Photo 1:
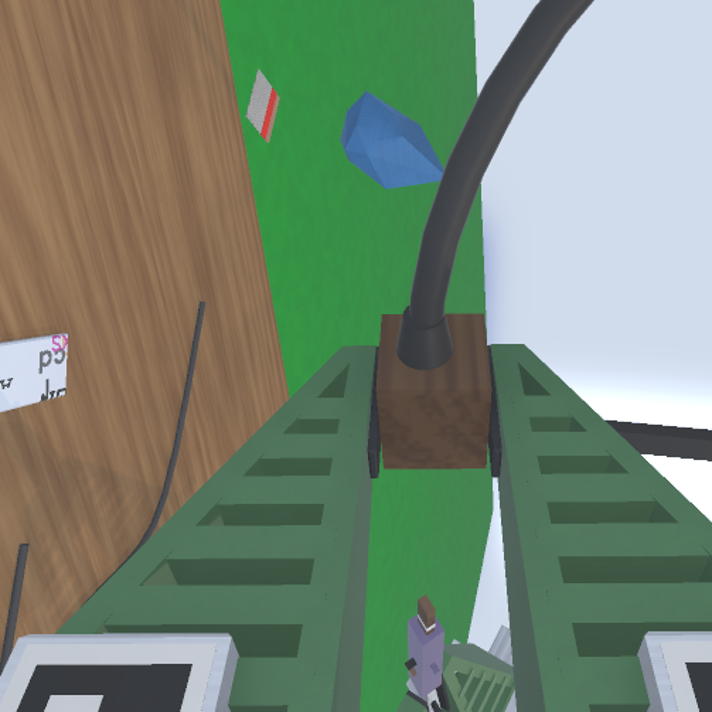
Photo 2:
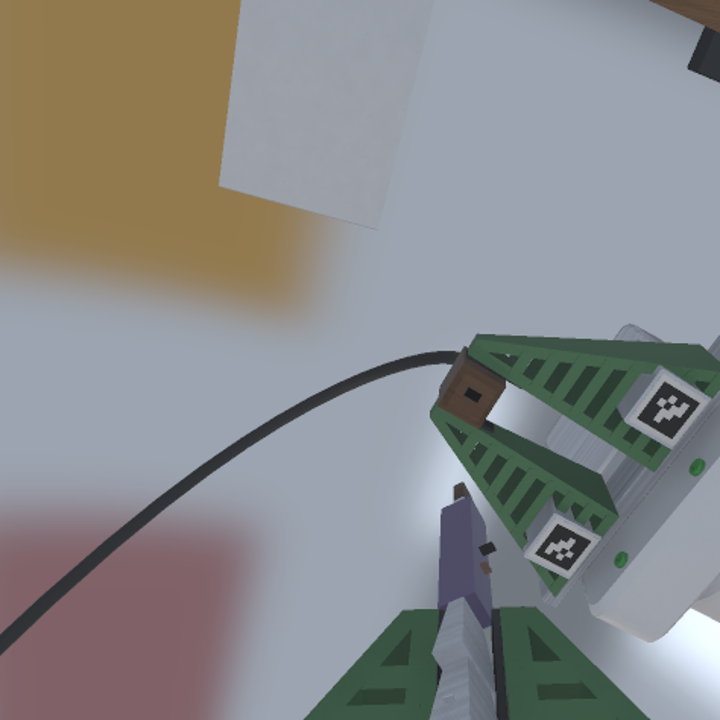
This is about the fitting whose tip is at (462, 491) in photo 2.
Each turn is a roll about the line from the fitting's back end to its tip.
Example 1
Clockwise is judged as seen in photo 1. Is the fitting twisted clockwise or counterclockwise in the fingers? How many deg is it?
Clockwise, 25°

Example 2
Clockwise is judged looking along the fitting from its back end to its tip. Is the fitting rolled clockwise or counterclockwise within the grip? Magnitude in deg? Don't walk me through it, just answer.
Counterclockwise, 25°

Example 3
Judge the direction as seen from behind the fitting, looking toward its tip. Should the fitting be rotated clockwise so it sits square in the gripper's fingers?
Yes

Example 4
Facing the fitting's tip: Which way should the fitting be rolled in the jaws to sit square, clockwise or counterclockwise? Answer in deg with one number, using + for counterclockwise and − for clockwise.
+25
